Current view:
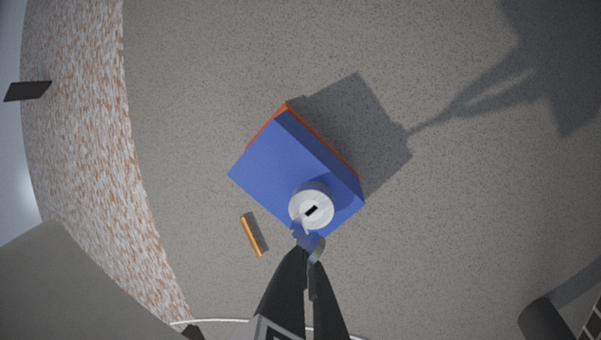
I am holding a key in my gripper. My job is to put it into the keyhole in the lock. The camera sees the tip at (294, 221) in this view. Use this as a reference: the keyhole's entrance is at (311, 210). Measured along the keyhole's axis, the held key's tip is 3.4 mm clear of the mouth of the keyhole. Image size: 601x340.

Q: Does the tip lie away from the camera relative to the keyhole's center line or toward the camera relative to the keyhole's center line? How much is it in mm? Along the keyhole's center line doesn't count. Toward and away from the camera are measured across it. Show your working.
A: Tip at (294, 221), keyhole at (311, 210)
Gap along the axis ≈ 3.4 mm
Pushed straight in, it lands at (295, 218)
Its miss has a component of 10.4 px away from the camera
Scale that way ≈ 1.44 px/mm
Offset = 10.4 / 1.44 = 7.2 mm
Final answer: away, 7.2 mm

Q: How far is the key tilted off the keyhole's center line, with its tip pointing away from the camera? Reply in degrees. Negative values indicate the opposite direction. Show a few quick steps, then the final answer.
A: Tip at (294, 221)
50 mm back along its center line: (309, 260)
If it were straight, that would be at (279, 281)
The difference has a component of 22.4 px toward the camera
At about 1.69 px/mm, that's 22.4 / 1.69 = 13.3 mm
Its rear end leans asin(13.3 / 50) = 15° that way, so its tip points away from the camera
Final answer: 15
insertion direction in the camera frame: [0.11, -0.35, 0.93]
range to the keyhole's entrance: 14.9 cm
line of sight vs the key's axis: 20°
